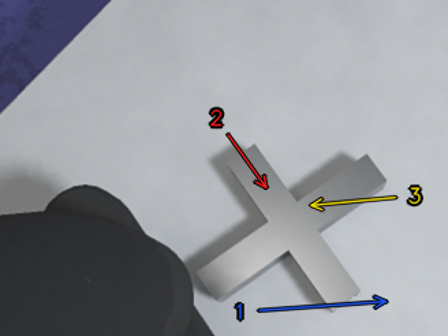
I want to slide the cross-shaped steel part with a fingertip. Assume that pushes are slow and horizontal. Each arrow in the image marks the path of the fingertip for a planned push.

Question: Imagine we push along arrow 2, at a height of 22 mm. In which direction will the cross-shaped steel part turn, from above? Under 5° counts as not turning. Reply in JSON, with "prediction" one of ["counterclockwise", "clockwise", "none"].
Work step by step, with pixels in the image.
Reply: The push goes from (228, 134) to (266, 187).
In the image, it goes mostly down.
The center of mass is at (293, 228).
The push's line passes through the center of mass.
Pushing down, through the center of mass, slides it with almost no turn.
Answer: {"prediction": "none"}
